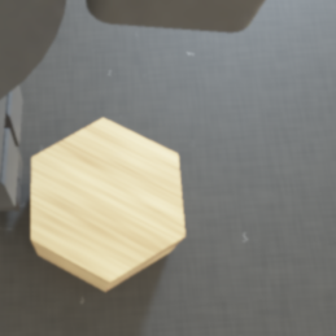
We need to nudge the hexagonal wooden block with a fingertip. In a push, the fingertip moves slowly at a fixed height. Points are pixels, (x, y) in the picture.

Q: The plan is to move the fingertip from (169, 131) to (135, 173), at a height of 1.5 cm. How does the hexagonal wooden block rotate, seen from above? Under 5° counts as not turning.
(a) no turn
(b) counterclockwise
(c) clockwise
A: a
